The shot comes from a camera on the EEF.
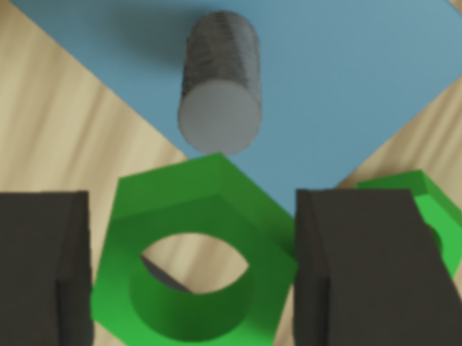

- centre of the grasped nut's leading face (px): (195, 242)
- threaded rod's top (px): (219, 119)
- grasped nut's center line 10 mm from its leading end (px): (192, 276)
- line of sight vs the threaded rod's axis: 22°
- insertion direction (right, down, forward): [0.01, -0.47, 0.88]
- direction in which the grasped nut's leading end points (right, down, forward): [0.02, -0.46, 0.89]
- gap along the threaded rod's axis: 56.8 mm
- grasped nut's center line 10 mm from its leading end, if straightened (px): (192, 276)
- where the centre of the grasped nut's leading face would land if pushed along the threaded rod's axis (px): (206, 97)
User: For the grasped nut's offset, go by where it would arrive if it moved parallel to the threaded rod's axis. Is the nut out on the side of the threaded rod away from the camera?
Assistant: No
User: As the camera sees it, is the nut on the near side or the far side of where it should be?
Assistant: the near side
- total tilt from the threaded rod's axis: 0°
